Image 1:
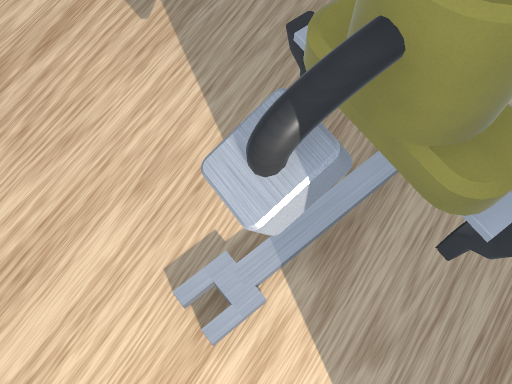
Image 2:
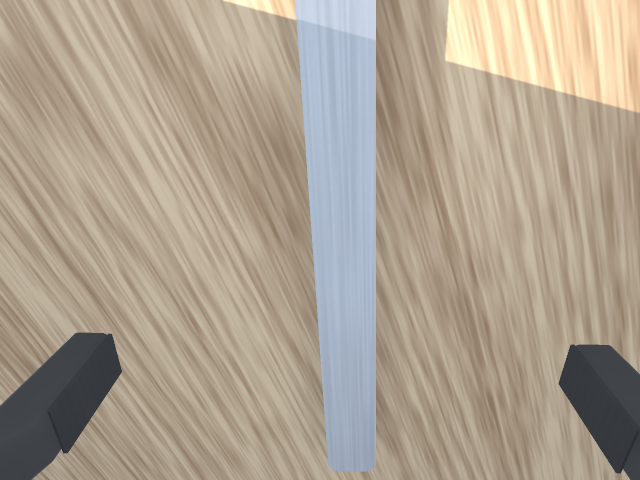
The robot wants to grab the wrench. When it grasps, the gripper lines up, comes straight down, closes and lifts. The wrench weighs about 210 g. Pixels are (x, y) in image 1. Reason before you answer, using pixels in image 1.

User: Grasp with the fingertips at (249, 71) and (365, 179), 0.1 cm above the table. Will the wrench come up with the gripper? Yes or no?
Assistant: Way in: a finger hits the wrench at (361, 181).
Answer: No
